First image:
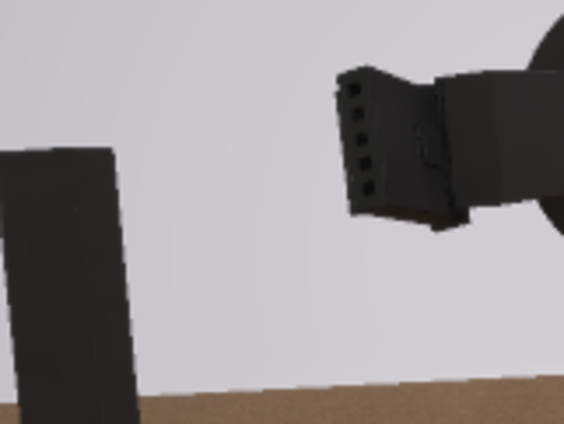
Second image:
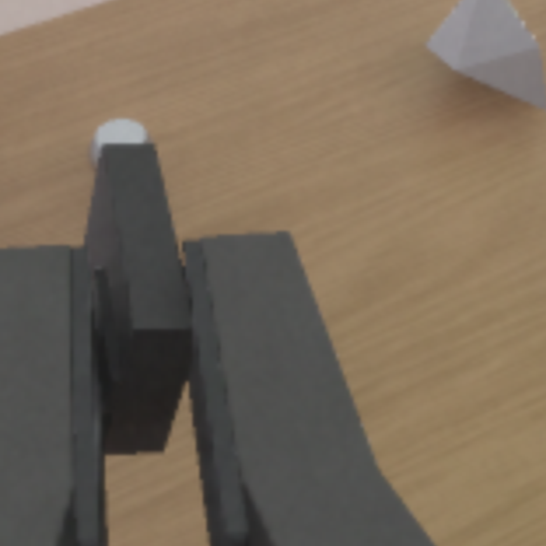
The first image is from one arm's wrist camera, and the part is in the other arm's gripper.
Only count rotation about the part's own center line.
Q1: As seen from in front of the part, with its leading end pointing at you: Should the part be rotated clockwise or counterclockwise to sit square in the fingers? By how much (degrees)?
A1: Clockwise, 10 degrees
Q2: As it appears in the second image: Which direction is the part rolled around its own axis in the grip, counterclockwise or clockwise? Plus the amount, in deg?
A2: Clockwise, 10 degrees
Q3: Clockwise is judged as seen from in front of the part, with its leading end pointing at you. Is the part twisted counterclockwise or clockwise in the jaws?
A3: Counterclockwise
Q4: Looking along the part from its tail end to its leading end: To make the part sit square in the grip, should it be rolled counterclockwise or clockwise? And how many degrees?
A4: Counterclockwise, 10 degrees
